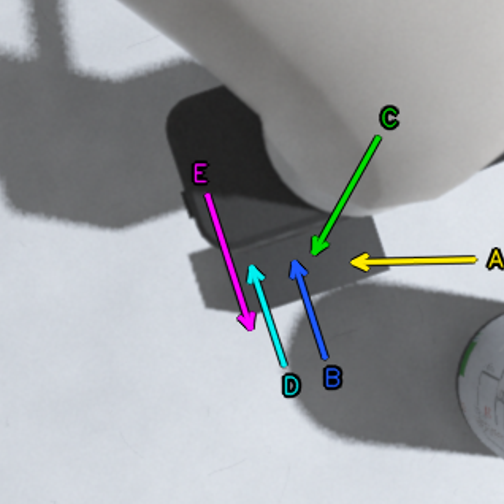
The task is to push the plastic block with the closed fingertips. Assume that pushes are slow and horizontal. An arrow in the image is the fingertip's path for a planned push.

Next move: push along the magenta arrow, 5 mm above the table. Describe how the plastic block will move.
It slides, and turns counterclockwise by about 55° (seen from above).
